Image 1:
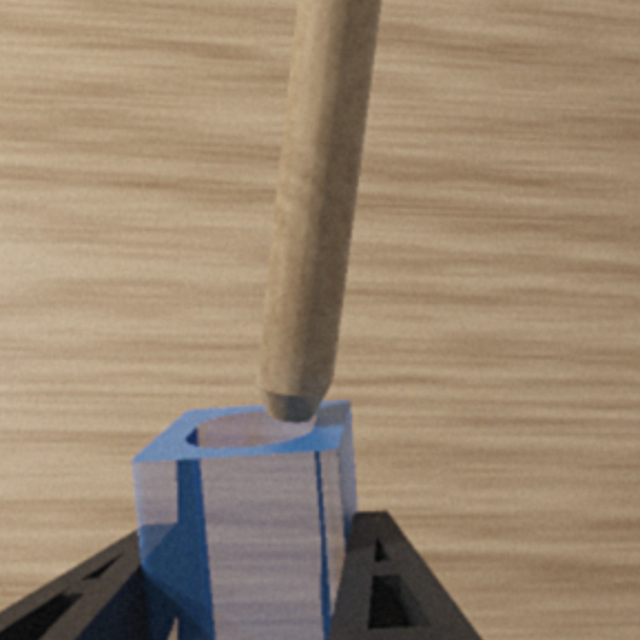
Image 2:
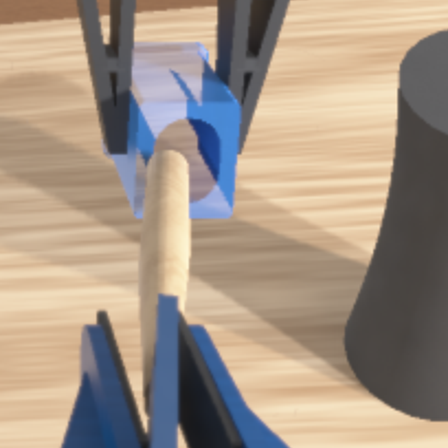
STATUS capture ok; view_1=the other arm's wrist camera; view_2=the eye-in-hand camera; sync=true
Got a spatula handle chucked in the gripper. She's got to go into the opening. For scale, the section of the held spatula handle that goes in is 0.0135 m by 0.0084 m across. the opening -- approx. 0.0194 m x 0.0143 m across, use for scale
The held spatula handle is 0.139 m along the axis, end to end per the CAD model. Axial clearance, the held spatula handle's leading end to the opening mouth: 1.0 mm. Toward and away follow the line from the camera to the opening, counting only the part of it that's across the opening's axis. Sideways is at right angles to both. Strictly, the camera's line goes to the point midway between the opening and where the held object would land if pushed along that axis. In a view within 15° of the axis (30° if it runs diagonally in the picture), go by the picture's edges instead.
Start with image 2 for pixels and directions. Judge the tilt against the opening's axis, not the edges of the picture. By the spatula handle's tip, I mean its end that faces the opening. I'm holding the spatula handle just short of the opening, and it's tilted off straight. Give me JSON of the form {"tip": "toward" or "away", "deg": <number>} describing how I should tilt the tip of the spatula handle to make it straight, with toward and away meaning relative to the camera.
{"tip": "toward", "deg": 10}

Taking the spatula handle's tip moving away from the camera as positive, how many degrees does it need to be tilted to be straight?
-10°

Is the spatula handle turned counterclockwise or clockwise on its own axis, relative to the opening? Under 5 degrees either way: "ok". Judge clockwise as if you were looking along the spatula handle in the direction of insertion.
ok
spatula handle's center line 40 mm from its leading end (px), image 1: (333, 63)
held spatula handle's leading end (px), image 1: (291, 411)
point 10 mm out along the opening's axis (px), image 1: (246, 341)
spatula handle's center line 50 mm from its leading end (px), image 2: (163, 262)

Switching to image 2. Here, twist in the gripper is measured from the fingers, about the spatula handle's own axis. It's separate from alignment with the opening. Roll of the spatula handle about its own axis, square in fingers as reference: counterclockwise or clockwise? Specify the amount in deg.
clockwise, 2 degrees
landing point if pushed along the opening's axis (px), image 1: (292, 420)
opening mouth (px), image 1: (253, 427)
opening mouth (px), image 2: (186, 161)
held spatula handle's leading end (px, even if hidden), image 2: (166, 175)
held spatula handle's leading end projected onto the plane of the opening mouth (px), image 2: (165, 173)

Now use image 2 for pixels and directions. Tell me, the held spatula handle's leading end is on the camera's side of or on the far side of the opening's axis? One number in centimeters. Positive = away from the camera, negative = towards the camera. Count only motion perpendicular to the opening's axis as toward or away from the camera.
0.0

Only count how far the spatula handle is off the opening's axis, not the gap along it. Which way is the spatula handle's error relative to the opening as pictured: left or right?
Left

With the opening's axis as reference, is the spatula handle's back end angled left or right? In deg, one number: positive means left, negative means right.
8

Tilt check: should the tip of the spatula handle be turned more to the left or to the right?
left

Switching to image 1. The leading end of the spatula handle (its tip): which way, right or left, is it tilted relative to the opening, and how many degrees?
Left, 10°

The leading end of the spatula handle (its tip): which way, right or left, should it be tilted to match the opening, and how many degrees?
Right, 10°
